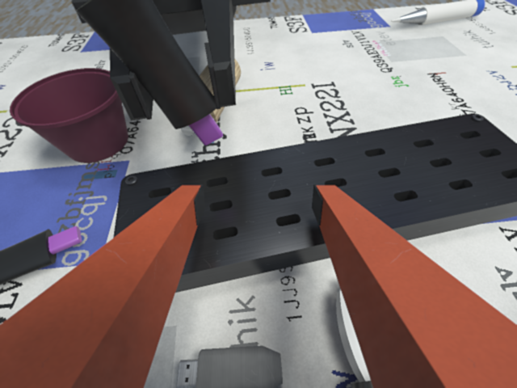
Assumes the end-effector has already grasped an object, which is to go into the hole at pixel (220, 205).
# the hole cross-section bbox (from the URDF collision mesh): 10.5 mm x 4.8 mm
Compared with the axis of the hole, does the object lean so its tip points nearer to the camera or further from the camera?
nearer
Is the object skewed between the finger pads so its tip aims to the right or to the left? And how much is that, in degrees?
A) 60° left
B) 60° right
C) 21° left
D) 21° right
D
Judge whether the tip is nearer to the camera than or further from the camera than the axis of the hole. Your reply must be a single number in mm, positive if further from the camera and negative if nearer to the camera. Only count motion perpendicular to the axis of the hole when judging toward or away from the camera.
15
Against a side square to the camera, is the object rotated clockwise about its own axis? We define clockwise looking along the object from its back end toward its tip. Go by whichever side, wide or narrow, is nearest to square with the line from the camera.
yes
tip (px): (213, 139)
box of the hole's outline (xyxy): [209, 200, 232, 211]
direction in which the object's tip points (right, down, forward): [0.41, 0.57, 0.71]
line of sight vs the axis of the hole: 37°
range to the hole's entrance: 12.2 cm
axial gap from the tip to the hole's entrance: 25 mm
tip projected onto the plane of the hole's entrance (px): (222, 179)
